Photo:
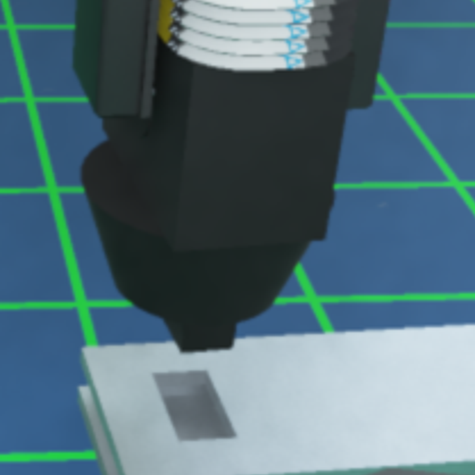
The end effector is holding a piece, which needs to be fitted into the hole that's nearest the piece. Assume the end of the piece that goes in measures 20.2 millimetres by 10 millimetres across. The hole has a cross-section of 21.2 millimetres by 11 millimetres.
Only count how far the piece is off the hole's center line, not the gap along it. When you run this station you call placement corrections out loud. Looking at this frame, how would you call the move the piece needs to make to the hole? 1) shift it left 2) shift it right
2
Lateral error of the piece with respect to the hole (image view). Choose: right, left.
Left
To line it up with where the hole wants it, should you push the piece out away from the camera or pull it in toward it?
Pull in
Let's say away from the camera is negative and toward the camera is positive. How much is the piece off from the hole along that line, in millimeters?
-6.7 mm
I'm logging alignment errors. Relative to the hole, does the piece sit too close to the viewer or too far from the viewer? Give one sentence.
It sits too far from the viewer.
